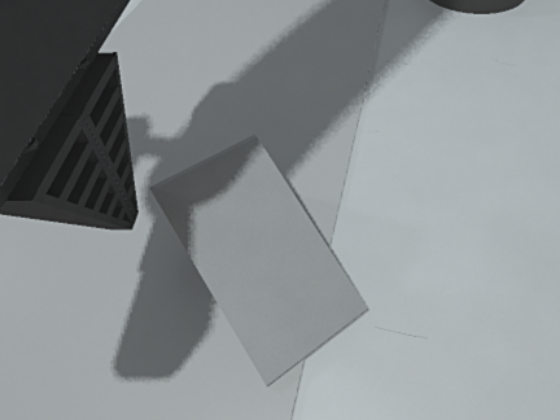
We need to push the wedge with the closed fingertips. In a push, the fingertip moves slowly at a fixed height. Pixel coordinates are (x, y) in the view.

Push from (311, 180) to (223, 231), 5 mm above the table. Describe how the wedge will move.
It slides, and turns counterclockwise by about 40° (seen from above).
